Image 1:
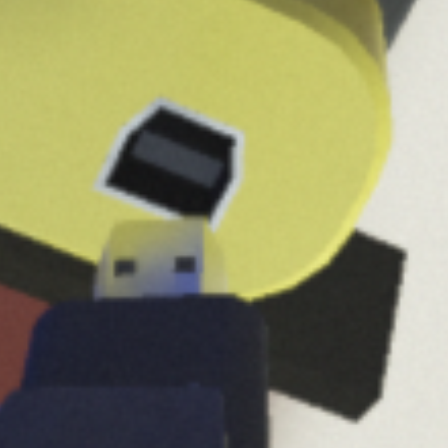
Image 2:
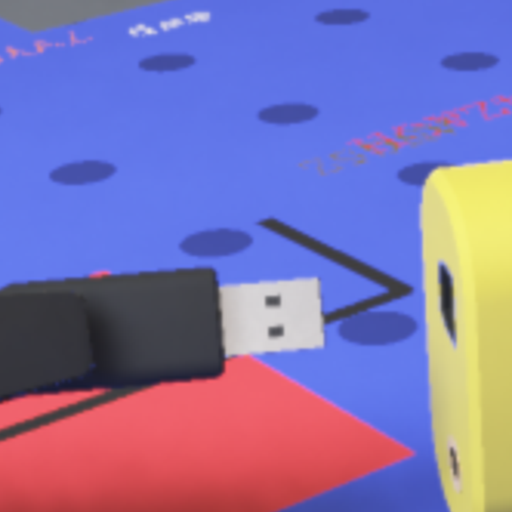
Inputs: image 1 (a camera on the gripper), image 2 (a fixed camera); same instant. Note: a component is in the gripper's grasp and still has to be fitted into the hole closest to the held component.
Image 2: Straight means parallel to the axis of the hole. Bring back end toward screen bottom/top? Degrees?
Toward screen bottom, 2°
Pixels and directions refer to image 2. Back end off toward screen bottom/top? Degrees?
Toward screen top, 2°
